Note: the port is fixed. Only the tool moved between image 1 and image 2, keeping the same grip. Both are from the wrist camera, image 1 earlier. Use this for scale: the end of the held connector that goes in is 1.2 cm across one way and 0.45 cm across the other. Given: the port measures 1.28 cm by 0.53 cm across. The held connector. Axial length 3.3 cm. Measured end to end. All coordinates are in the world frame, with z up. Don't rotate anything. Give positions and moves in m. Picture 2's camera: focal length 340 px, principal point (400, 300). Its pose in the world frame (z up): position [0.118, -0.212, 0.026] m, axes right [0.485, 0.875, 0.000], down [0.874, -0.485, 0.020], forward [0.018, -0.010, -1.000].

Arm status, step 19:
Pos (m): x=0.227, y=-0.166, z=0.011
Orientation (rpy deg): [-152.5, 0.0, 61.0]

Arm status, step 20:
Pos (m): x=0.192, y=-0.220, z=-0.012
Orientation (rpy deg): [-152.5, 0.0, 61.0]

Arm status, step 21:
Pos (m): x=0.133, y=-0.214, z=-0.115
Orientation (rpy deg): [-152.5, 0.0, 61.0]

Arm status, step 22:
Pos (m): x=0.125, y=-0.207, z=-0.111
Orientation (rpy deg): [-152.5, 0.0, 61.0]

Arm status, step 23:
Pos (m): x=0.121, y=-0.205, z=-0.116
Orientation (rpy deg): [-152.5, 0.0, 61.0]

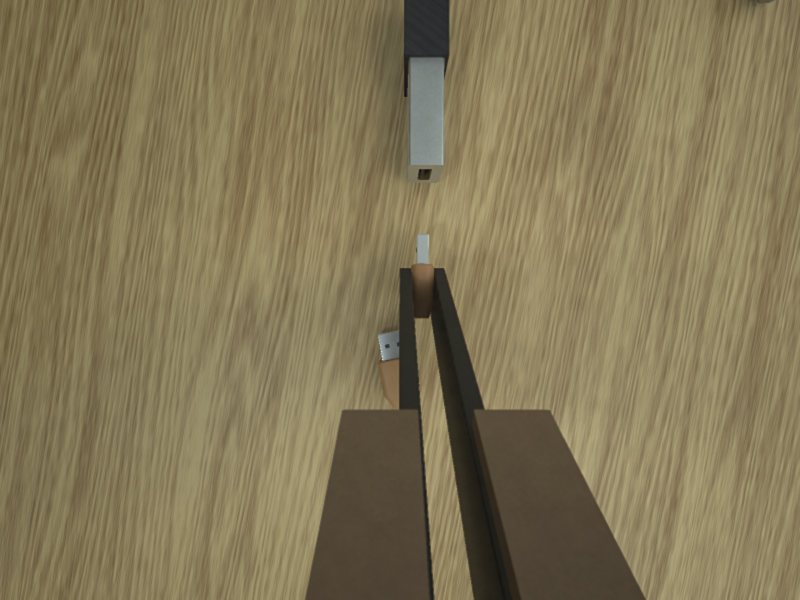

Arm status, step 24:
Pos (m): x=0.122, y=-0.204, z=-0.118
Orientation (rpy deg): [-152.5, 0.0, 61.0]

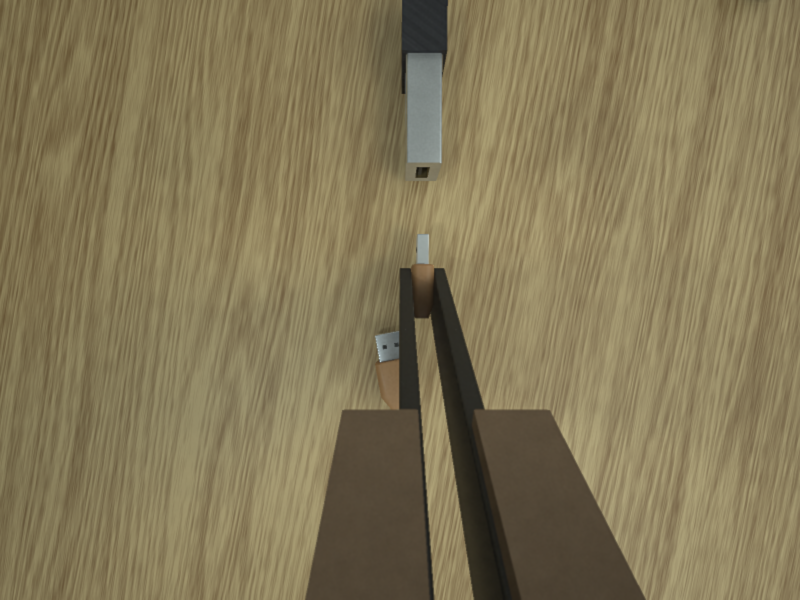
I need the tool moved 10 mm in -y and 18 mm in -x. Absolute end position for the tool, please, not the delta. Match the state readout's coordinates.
x=0.104, y=-0.214, z=-0.118
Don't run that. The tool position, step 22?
x=0.125, y=-0.207, z=-0.111
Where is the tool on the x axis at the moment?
0.122 m
